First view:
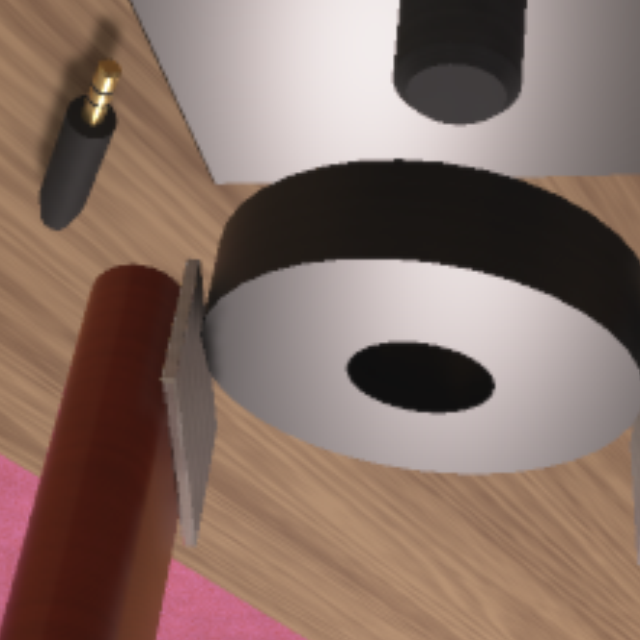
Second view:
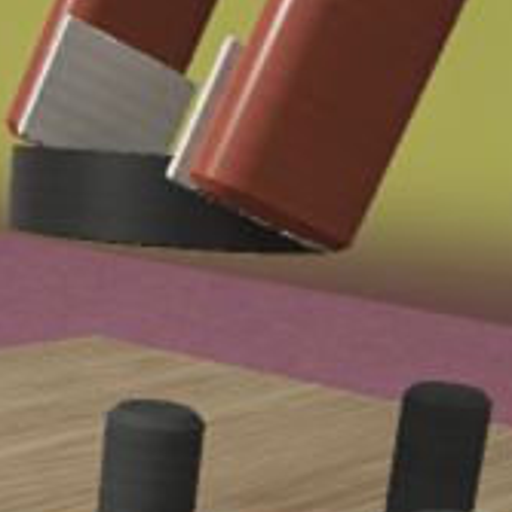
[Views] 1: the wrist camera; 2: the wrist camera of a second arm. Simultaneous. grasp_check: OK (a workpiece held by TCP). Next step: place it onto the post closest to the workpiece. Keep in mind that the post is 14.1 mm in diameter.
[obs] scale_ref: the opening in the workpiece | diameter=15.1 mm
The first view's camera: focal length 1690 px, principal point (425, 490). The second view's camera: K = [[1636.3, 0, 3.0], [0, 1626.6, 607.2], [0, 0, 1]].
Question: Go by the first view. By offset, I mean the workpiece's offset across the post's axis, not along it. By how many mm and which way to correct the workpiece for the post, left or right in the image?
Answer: 0.8 mm right
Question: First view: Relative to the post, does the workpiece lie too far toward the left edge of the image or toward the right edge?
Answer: It lies too far toward the left edge.
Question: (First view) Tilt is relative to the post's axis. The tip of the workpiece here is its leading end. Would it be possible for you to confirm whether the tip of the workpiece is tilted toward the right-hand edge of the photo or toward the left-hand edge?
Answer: It is tilted toward the right-hand edge.
